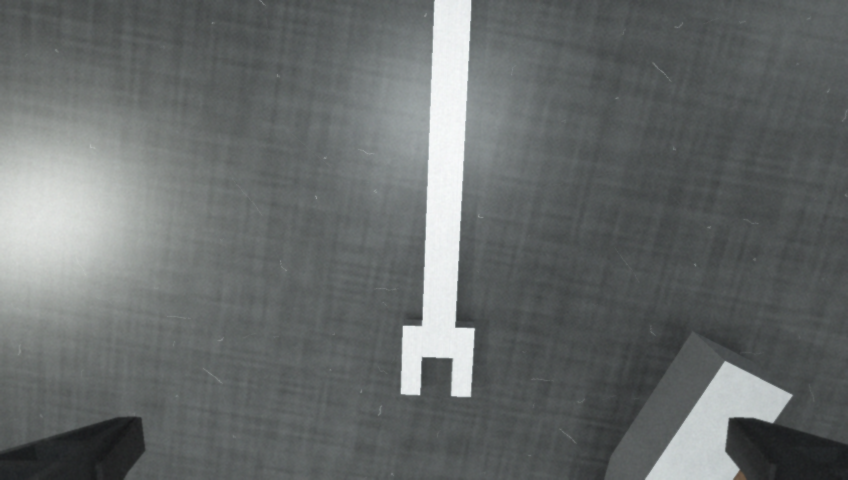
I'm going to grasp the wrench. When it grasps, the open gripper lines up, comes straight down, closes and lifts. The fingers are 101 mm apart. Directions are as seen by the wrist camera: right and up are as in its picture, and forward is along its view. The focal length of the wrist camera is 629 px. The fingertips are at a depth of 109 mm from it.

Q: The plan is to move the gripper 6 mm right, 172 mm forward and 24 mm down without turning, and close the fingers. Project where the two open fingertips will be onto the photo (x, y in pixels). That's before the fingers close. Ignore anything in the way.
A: (328, 368) and (555, 368)

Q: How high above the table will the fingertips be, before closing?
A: 3 mm

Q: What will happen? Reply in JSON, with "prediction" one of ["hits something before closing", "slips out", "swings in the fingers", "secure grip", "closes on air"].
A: {"prediction": "secure grip"}

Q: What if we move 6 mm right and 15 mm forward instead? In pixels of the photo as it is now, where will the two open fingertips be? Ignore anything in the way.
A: (209, 410) and (723, 411)

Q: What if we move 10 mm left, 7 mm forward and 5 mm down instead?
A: (105, 446) and (651, 447)

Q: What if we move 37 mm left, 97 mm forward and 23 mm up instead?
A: (164, 271) and (471, 271)

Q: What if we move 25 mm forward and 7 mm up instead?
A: (195, 363) and (669, 363)

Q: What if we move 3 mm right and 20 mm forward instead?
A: (202, 404) and (696, 404)

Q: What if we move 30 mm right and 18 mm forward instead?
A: (329, 406) and (832, 406)
